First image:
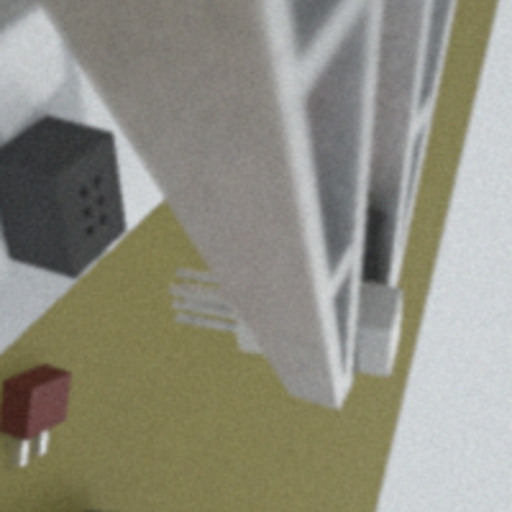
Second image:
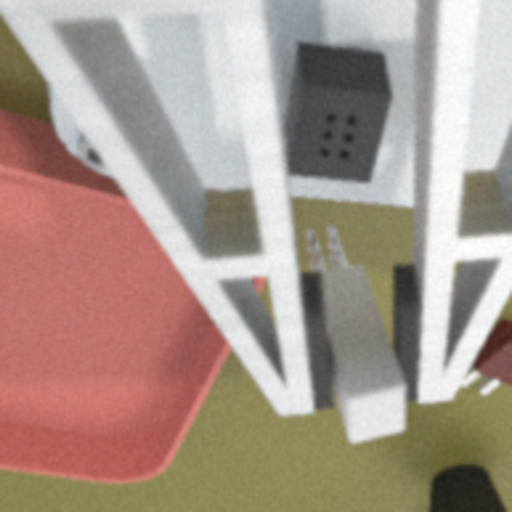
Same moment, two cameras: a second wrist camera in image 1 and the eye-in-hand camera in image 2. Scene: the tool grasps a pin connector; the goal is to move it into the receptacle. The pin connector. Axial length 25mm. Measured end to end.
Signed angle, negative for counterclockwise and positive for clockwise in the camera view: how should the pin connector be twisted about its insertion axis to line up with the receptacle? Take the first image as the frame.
12°
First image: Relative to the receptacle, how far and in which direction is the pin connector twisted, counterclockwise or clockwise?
It's twisted 12° counterclockwise.
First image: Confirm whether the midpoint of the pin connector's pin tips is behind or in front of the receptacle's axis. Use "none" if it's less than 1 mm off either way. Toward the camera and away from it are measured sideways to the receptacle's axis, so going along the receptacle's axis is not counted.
behind
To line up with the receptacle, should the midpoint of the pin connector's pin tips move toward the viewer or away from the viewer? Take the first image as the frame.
toward
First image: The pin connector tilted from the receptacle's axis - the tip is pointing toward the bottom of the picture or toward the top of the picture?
down
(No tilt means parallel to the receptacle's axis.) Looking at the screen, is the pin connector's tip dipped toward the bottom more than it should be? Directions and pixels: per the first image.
Yes
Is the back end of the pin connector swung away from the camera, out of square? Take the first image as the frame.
Yes
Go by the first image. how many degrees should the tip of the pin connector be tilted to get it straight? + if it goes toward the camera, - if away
-7°
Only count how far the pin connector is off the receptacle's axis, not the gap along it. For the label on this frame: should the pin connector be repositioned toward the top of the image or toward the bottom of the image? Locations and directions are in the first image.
Top
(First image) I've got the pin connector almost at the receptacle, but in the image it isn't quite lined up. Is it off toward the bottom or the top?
bottom
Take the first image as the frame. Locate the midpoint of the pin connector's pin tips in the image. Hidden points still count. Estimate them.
(177, 295)
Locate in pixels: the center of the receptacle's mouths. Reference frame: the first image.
(94, 206)
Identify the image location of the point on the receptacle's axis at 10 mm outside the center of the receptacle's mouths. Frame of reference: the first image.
(173, 228)
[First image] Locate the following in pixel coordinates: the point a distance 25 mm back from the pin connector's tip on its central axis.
(392, 332)
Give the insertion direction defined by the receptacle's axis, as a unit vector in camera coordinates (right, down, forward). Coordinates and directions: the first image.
[-0.94, -0.28, 0.21]
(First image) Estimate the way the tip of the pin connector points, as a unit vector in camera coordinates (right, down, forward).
[-0.98, -0.17, 0.09]
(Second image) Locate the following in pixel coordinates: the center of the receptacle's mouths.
(338, 137)
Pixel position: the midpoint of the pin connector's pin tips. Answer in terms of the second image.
(321, 245)
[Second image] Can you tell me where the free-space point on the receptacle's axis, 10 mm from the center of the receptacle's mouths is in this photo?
(344, 192)
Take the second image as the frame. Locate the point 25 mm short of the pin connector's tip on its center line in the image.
(376, 413)
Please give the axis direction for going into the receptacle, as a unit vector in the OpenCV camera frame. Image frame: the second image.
[-0.11, -0.79, 0.60]
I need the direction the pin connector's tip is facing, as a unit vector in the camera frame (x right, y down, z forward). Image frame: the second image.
[-0.28, -0.78, 0.55]
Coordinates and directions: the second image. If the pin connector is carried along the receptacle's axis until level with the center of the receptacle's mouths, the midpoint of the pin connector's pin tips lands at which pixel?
(315, 187)
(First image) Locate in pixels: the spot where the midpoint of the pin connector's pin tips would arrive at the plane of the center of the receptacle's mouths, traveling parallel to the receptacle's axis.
(96, 270)
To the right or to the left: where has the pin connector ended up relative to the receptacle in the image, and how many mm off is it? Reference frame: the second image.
To the left, 3.4 mm
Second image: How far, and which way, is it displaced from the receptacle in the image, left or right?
3.4 mm left
